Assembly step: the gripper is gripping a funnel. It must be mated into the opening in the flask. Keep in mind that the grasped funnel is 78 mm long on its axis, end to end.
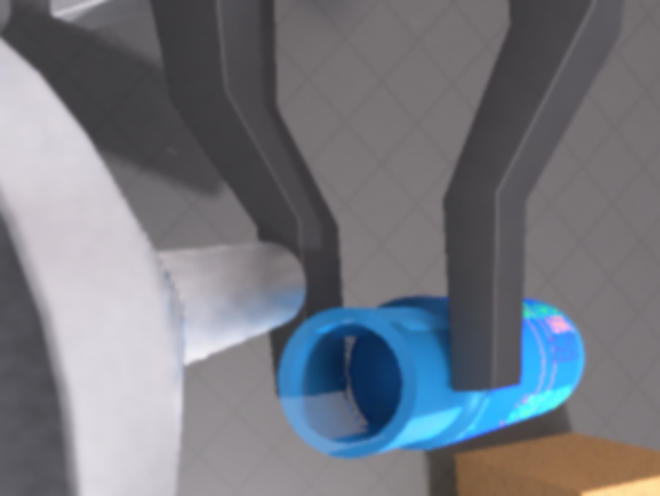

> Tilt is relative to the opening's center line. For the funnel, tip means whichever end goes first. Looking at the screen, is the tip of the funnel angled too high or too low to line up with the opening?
Too high
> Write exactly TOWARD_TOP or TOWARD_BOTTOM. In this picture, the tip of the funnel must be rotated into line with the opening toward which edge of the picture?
TOWARD_BOTTOM
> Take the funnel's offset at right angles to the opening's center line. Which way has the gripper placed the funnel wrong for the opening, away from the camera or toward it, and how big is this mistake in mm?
Away from the camera, 4.9 mm.
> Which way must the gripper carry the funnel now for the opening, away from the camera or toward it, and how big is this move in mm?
Toward the camera, 4.9 mm.
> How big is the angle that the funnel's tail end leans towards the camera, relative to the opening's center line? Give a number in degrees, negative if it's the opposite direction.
-1
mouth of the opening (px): (344, 383)
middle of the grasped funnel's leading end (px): (268, 284)
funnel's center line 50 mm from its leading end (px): (14, 347)
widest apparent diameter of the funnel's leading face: 84 px
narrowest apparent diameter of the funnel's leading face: 73 px
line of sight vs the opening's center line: 25°
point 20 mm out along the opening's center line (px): (278, 393)
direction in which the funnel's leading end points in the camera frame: [0.56, -0.21, 0.81]
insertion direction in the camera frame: [0.56, -0.07, 0.83]
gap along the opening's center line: 12.4 mm
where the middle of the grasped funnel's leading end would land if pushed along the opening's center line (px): (309, 286)
